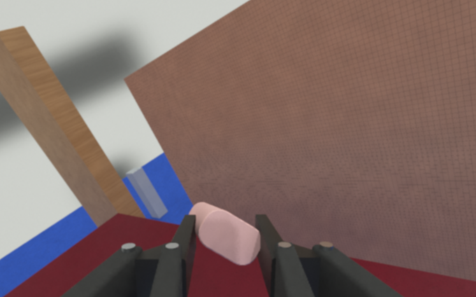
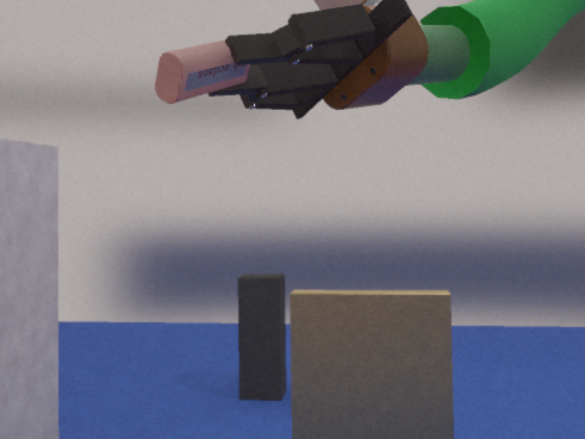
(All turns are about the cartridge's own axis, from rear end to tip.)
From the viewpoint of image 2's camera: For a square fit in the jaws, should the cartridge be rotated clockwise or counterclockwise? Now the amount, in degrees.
Clockwise, 31°
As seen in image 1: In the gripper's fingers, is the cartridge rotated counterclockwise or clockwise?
Clockwise
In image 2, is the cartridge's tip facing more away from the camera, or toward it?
Toward
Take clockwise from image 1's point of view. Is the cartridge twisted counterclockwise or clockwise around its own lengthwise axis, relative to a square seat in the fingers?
Clockwise
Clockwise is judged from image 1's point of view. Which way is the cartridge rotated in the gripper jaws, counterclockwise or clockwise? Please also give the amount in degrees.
Clockwise, 31°
